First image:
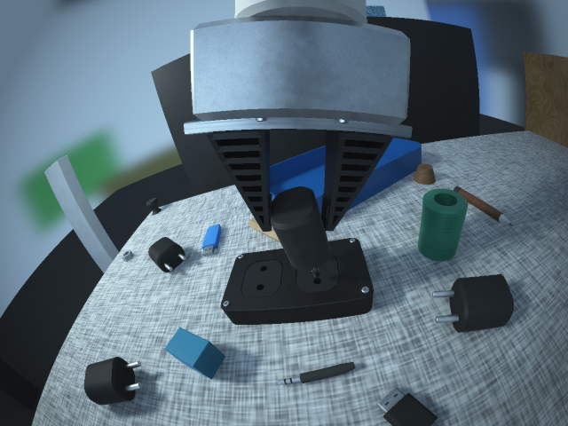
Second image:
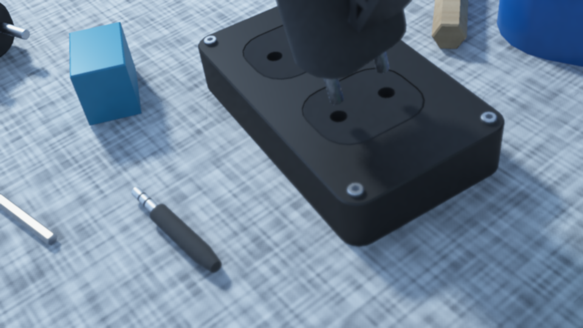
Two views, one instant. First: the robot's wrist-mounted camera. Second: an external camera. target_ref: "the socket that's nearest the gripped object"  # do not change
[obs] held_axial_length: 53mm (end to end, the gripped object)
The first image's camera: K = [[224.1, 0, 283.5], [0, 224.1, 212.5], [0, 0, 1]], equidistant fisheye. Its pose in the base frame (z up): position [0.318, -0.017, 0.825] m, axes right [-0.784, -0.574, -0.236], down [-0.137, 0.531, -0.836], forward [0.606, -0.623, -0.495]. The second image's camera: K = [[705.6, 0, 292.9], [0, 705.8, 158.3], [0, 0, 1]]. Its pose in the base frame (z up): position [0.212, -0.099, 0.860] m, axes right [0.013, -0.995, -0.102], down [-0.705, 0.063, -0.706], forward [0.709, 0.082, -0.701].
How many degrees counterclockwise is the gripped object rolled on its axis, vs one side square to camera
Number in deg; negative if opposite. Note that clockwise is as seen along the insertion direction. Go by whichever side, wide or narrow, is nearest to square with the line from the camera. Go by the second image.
31
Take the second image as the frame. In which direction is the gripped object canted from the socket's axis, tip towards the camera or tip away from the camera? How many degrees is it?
0 degrees
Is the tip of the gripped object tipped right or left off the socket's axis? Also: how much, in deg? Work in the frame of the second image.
8 degrees right
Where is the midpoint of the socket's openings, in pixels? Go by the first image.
[317, 271]
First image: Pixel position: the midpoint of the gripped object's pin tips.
[315, 263]
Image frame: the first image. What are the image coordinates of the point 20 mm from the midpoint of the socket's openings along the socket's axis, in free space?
[312, 250]
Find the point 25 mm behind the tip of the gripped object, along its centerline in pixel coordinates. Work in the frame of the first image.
[305, 239]
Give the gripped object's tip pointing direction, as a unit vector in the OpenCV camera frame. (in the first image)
[0.32, 0.75, 0.58]
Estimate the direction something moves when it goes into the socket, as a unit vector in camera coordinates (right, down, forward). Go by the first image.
[0.24, 0.84, 0.50]
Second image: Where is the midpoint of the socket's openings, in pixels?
[362, 104]
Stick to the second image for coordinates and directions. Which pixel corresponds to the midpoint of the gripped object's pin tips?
[360, 85]
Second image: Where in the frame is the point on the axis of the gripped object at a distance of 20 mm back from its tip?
[348, 34]
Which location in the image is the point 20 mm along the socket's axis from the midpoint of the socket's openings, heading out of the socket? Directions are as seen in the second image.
[360, 54]
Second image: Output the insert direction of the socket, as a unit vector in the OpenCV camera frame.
[0.10, 0.71, 0.70]
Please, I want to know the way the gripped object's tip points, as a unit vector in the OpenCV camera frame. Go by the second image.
[0.25, 0.69, 0.68]
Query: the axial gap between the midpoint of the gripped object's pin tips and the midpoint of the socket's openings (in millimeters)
8.0
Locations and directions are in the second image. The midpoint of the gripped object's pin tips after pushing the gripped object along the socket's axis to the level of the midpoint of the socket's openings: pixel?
[361, 104]
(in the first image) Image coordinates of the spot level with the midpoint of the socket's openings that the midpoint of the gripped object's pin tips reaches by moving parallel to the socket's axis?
[316, 271]
